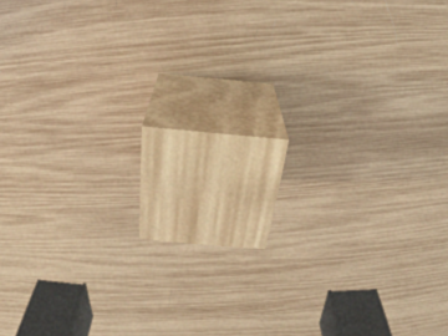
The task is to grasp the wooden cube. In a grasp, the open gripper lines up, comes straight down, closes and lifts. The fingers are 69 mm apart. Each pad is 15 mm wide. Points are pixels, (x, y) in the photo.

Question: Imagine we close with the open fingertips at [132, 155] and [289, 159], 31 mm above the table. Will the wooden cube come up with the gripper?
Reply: Yes
